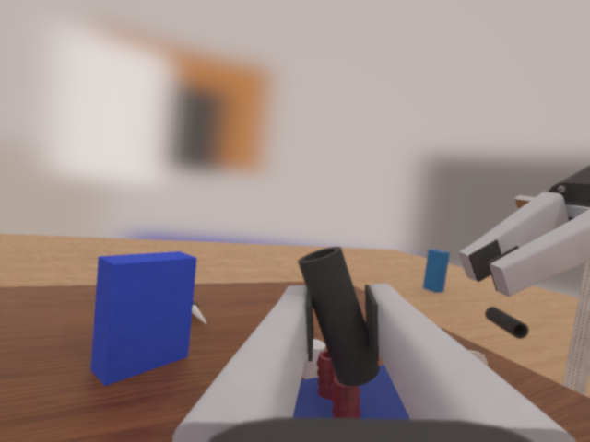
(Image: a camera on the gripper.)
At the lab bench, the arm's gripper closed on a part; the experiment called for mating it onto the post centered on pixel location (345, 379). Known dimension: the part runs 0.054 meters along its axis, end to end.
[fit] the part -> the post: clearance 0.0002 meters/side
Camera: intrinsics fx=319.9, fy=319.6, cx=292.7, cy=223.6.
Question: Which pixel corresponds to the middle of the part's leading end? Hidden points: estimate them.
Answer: [358, 372]
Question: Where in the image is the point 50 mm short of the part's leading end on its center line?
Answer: [322, 264]
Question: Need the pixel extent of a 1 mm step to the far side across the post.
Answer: 1.3
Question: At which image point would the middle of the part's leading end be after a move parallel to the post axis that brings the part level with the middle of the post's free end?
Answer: [358, 396]
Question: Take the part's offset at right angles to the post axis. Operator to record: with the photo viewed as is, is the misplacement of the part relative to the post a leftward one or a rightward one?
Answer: Rightward
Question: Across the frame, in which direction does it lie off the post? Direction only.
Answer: right
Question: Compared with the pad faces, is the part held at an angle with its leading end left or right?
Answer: right
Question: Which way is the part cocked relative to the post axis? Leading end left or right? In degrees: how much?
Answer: right, 15 degrees
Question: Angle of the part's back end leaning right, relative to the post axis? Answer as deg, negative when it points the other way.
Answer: -15
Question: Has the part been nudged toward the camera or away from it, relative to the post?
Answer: Toward it
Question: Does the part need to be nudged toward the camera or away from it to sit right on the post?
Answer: Away from it
